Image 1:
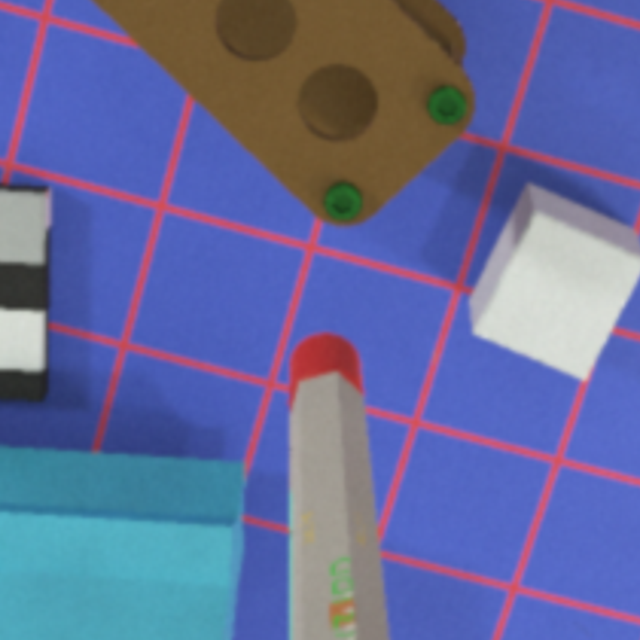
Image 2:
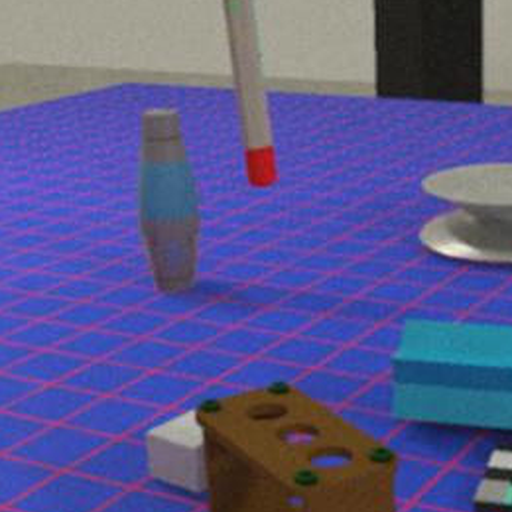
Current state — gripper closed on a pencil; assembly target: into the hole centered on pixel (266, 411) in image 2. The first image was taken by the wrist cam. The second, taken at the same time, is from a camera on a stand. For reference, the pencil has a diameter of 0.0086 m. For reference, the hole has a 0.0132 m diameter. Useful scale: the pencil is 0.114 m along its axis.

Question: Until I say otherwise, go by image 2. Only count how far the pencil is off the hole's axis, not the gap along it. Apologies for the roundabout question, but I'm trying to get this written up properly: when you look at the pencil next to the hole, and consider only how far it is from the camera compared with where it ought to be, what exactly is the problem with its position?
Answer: It's too far from the camera

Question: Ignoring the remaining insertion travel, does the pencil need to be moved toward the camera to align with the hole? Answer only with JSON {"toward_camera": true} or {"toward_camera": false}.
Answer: {"toward_camera": true}

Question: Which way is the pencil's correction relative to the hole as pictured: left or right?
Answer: Left

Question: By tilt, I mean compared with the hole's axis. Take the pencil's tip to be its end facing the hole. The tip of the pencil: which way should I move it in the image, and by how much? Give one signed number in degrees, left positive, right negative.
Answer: 4°

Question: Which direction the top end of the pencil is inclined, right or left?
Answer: It is inclined to the left.

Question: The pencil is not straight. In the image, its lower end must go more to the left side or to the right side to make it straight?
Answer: left
